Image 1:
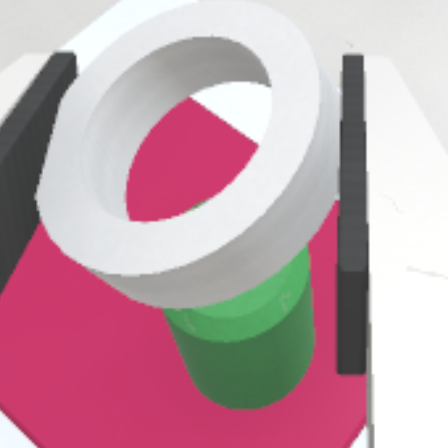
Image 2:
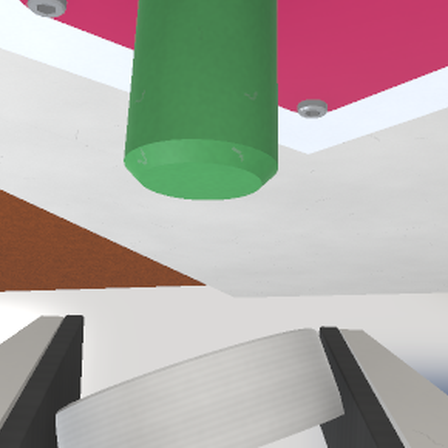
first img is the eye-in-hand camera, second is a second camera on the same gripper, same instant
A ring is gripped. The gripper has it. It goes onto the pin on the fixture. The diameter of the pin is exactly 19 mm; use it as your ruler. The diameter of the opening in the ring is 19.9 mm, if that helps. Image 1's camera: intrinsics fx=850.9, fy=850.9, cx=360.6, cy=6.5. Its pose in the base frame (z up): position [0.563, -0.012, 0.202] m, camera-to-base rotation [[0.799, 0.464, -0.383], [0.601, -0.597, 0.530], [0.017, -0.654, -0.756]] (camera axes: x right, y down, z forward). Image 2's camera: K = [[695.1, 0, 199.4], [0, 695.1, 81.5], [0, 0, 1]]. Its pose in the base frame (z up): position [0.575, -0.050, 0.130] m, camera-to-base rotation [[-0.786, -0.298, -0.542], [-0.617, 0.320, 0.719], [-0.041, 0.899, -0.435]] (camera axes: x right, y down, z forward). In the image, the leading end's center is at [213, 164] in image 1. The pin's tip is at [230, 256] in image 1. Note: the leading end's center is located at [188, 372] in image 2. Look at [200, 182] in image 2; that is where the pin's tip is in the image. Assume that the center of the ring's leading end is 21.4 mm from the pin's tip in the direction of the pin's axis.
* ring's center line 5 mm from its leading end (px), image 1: [191, 140]
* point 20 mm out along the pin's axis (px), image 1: [210, 171]
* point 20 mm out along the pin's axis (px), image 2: [192, 359]
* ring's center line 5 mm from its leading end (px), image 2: [201, 421]
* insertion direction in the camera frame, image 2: [0.04, -0.90, 0.44]
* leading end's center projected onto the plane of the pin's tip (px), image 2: [196, 182]
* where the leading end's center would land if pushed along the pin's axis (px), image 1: [234, 256]
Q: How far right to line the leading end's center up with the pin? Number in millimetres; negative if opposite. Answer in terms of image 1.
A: 0
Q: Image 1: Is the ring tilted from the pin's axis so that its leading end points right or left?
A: right
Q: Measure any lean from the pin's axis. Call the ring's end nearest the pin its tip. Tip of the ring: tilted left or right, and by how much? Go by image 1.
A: Right by 18.7°
